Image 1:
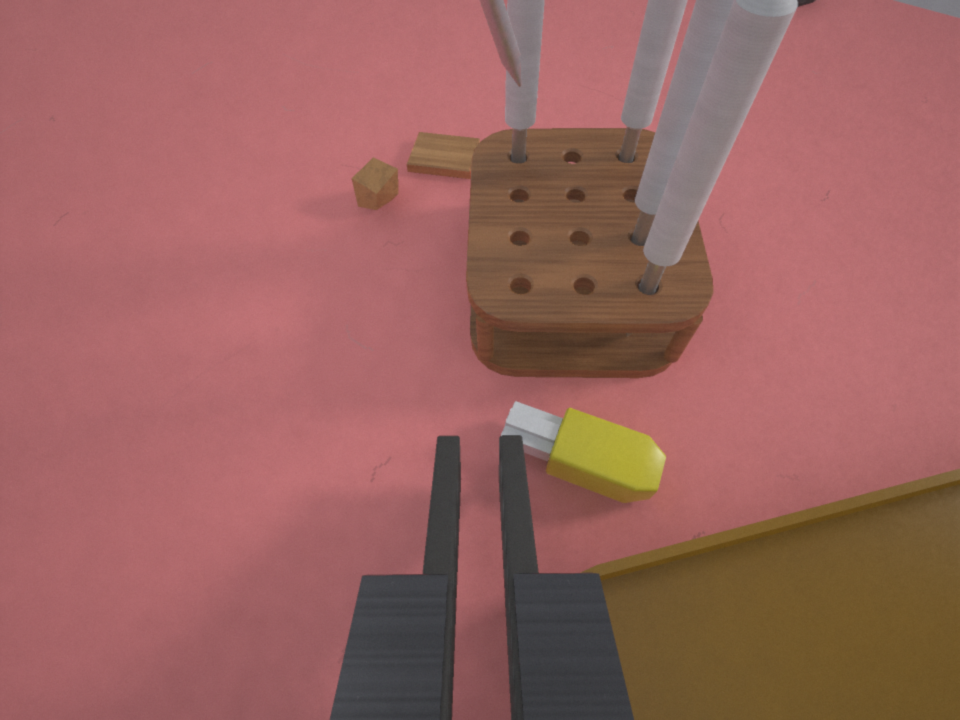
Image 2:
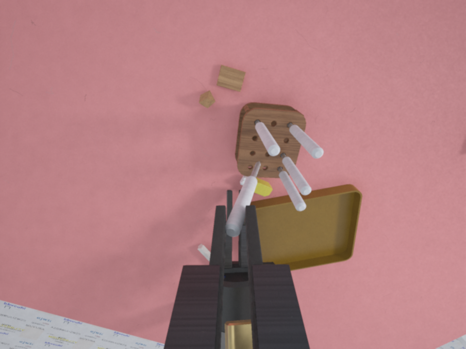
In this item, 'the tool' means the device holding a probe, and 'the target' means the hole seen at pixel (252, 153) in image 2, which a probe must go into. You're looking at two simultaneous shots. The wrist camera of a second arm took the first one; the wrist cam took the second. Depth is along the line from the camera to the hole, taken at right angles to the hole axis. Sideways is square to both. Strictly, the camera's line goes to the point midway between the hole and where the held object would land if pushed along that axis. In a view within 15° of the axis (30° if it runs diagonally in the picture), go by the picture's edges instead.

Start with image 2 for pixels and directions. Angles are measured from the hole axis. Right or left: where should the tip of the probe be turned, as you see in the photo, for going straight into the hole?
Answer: left
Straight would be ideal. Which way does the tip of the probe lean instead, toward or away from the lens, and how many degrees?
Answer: Away from the lens, 10°
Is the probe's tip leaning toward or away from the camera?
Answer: It's leaning away from the camera.
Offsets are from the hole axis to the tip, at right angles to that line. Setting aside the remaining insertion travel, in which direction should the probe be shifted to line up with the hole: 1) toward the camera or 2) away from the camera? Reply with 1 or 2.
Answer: 2
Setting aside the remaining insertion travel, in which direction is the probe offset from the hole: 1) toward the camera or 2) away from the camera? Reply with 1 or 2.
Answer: 1
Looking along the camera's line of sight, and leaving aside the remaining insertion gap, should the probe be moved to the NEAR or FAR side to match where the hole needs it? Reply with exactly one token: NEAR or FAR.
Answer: FAR
